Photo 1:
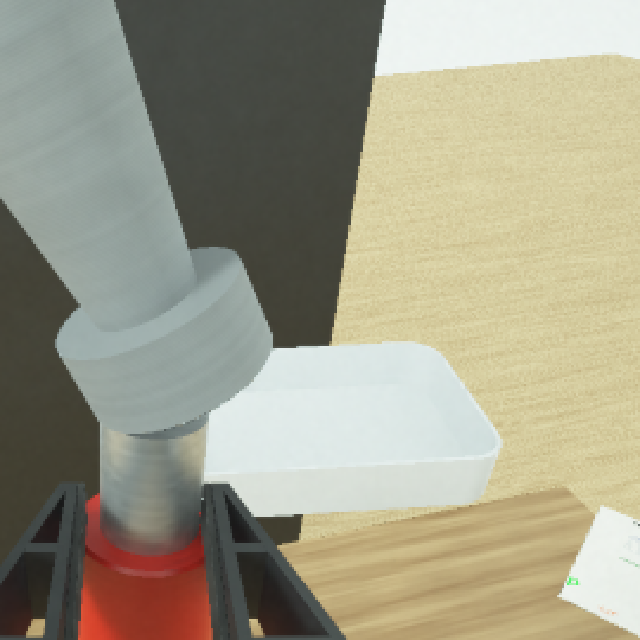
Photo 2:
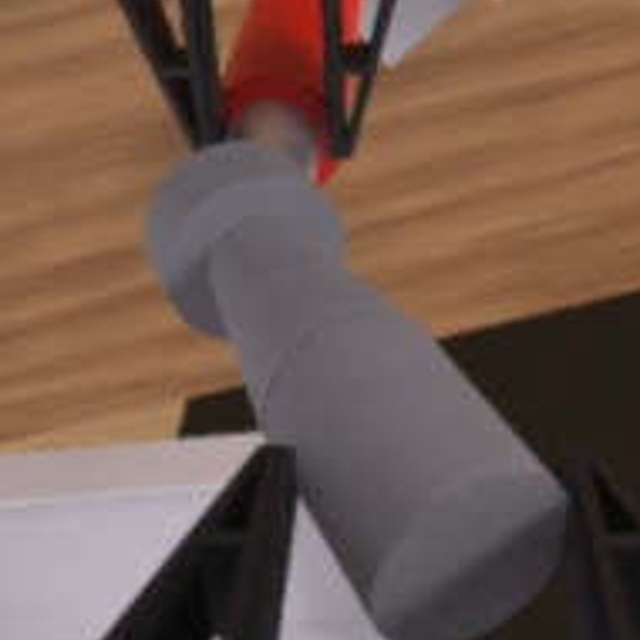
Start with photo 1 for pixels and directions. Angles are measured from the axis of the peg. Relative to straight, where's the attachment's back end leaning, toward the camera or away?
It's leaning toward the camera.
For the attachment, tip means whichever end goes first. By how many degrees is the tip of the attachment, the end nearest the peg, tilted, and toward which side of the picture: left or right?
27° to the right
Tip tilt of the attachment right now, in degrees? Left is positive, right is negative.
-27°
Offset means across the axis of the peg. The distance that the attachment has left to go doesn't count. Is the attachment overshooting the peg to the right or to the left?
right
